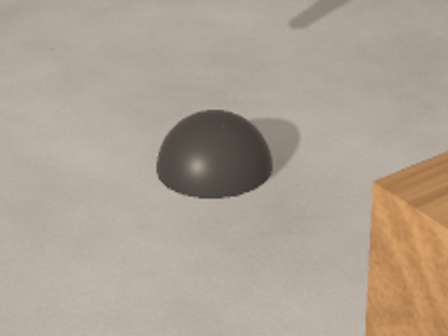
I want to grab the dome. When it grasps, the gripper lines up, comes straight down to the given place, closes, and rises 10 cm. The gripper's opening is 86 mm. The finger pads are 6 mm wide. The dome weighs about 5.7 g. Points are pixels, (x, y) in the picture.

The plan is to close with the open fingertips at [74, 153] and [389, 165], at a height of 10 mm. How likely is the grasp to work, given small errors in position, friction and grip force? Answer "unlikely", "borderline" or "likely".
unlikely
